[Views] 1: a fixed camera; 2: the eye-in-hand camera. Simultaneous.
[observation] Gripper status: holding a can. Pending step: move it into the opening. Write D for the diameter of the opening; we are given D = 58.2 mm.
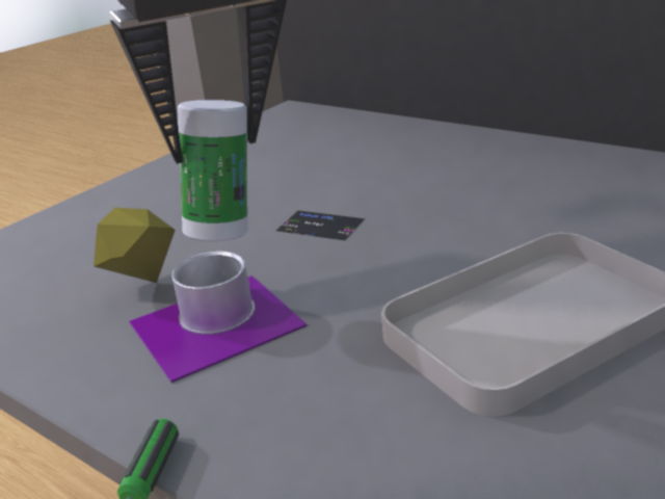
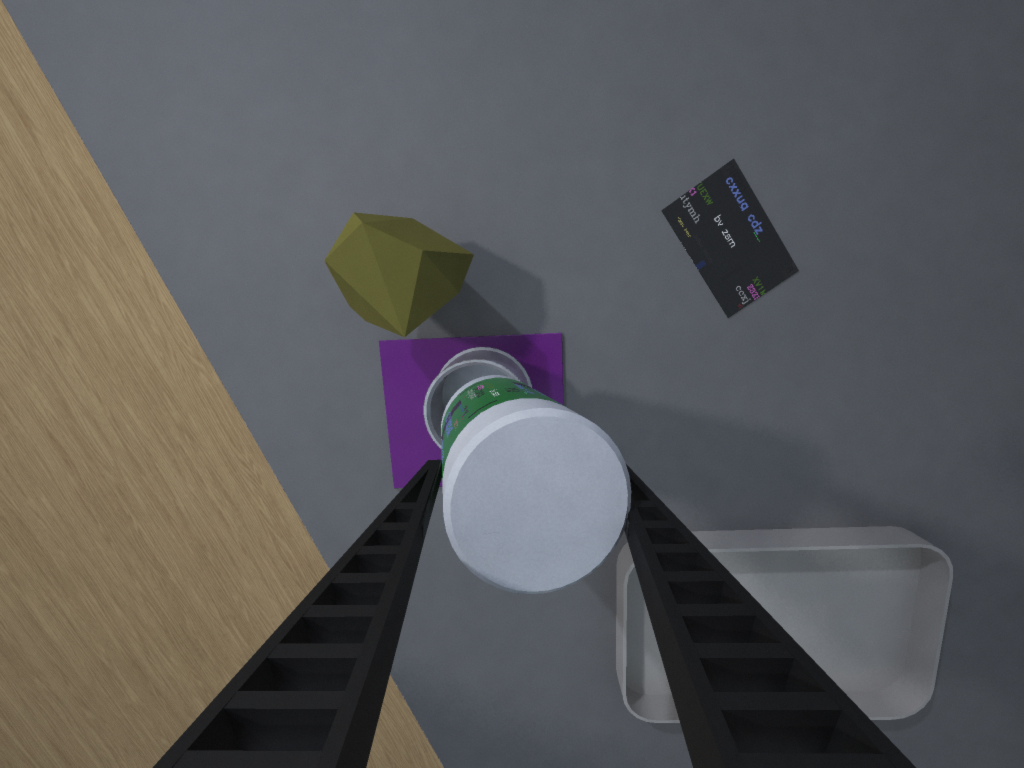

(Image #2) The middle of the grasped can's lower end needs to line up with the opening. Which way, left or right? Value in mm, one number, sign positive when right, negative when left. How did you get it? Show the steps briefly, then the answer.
Leading end at (494, 427), opening at (477, 412)
Gap along the axis ≈ 32.2 mm
Pushed straight in, it lands at (497, 411)
Its miss has a component of 19.2 px right
Scale that way ≈ 1.65 px/mm
Offset = 19.2 / 1.65 = 11.6 mm
So: -11.6
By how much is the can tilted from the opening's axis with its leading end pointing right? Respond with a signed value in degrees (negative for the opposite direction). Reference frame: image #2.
-9
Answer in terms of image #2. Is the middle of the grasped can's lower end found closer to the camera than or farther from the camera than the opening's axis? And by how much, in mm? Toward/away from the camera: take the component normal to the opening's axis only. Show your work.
Image #2: leading end at (494, 427), opening at (477, 412)
Image #1: leading end at (215, 232), opening at (208, 268)
Let g be the gap along the axis, d the offset away from image #2's camera, and s the offset to the right in image #2
s ≈ 11.7 mm
In image #2 it looks 4.1 mm out along the axis: 0.28 g + 0.96 d - 0.07 s = 4.1
In image #1 it looks 30.3 mm out along the axis: 0.88 g - 0.47 d - 0.01 s = 30.3
Solving: g = 32.3 mm, d = -4.3 mm
So: Closer, 4.3 mm
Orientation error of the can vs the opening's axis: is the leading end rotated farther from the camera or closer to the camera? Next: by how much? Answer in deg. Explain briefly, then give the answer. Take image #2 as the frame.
Leading end at (494, 427)
50 mm back along its center line: (509, 451)
If it were straight, that would be at (487, 461)
The difference has a component of 15.0 px closer to the camera
At about 2.24 px/mm, that's 15.0 / 2.24 = 6.7 mm
Its back end leans asin(6.7 / 50) = 8° that way, so its leading end points farther from the camera
So: Farther, 8°
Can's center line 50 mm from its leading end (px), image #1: (214, 176)
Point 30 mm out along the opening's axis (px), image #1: (202, 238)
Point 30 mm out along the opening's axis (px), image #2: (471, 427)
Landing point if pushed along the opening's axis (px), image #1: (221, 264)
